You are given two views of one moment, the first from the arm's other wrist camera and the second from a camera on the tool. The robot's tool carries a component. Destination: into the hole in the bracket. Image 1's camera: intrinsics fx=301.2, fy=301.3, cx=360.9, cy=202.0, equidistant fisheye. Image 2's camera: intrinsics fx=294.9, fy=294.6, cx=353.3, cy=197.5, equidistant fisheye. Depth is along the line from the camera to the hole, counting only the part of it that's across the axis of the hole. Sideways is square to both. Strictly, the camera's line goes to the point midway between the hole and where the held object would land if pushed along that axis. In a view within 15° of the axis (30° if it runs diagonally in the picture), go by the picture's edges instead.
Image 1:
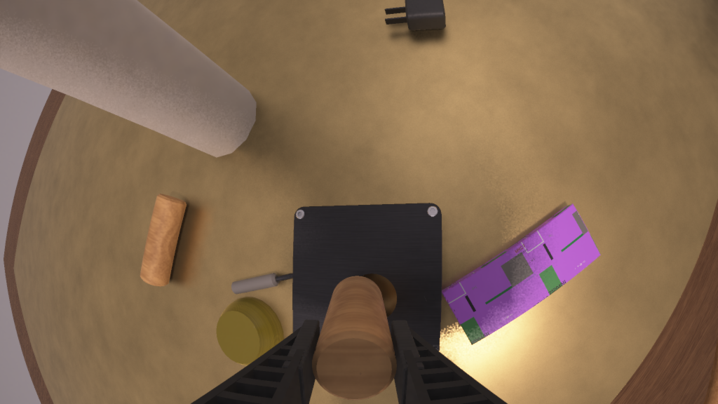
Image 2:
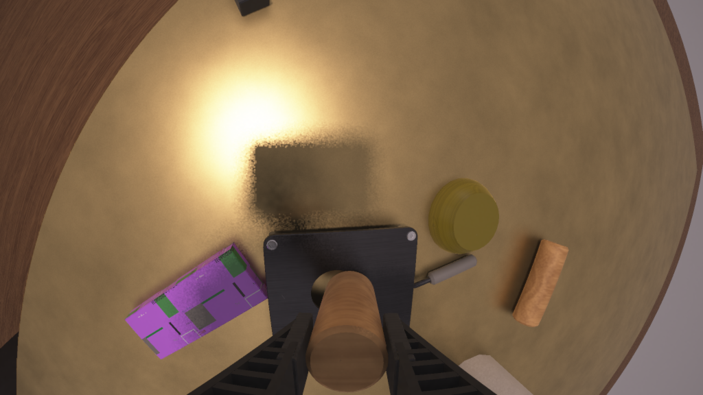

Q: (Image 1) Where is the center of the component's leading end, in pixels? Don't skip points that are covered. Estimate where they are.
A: (357, 299)
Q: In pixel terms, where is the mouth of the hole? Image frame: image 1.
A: (372, 298)
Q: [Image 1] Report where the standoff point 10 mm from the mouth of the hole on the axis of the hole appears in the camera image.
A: (368, 300)
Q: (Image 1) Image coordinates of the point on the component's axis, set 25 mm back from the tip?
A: (356, 313)
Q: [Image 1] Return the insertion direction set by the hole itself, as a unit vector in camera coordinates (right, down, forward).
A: [0.25, 0.16, 0.95]
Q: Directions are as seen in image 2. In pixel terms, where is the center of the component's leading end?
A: (349, 293)
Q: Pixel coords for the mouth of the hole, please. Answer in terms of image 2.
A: (335, 292)
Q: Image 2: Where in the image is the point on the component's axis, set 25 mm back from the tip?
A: (349, 307)
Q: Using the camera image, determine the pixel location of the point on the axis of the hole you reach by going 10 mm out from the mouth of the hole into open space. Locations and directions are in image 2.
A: (338, 299)
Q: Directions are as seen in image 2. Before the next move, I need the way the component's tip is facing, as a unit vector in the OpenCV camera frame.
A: [0.00, 0.00, 1.00]
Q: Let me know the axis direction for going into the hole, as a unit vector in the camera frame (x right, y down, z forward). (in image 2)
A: [-0.25, -0.16, 0.95]
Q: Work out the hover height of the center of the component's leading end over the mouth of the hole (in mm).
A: 4.2
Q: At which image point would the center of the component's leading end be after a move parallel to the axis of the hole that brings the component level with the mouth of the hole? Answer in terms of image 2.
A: (348, 290)
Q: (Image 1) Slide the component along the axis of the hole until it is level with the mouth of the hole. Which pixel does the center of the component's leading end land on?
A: (358, 298)
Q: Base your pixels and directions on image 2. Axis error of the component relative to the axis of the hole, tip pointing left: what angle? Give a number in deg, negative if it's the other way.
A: -10
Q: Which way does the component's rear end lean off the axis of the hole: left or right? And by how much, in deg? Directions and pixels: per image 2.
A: 10° left
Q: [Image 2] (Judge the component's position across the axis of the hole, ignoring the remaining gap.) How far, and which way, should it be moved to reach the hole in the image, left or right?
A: 8.0 mm left
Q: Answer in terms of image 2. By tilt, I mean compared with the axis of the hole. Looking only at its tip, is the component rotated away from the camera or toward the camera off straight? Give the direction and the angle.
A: Away from the camera, 14°
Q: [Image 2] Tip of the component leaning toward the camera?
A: No
